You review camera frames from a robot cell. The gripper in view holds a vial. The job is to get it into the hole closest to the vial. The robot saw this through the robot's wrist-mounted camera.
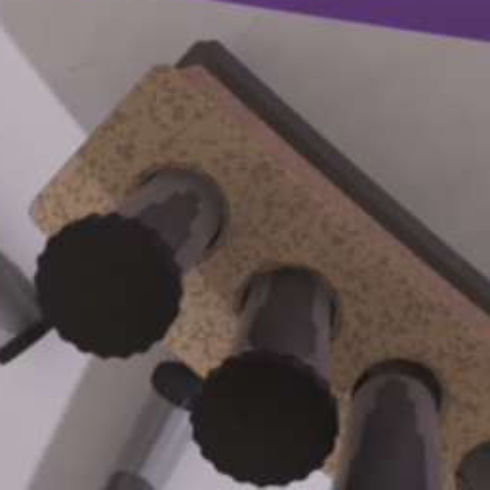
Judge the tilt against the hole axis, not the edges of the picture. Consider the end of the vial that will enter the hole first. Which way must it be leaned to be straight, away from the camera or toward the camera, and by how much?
Toward the camera, 9°

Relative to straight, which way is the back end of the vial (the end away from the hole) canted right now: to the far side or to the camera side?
Camera side

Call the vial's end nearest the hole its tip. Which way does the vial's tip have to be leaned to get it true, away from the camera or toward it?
Toward

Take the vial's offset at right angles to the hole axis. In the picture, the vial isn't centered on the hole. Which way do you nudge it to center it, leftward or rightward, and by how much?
Rightward, 1 mm

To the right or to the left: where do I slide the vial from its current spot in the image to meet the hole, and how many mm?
To the right, 1 mm

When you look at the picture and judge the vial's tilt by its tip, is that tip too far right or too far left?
The tip is too far right.
